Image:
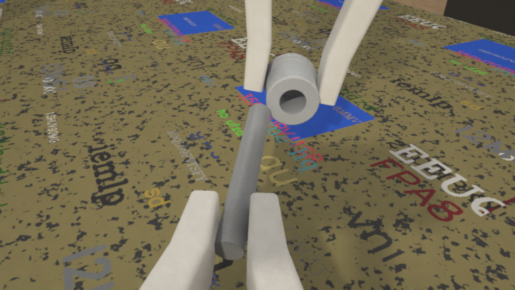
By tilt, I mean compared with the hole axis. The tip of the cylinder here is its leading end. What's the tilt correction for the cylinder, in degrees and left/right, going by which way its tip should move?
7° left
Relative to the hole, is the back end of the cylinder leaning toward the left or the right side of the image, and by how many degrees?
Toward the left side, 7 degrees
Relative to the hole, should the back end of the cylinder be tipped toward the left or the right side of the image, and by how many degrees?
Toward the right side, 7 degrees
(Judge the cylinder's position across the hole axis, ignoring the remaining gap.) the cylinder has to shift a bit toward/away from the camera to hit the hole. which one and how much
toward, 3.6 mm
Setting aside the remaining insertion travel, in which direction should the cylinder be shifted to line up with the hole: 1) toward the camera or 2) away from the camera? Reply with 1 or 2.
1
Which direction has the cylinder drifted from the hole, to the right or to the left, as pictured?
It has drifted to the left.
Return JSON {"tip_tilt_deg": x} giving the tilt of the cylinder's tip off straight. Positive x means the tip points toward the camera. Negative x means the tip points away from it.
{"tip_tilt_deg": 9}
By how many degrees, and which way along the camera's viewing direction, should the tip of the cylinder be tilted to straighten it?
9° away from the camera
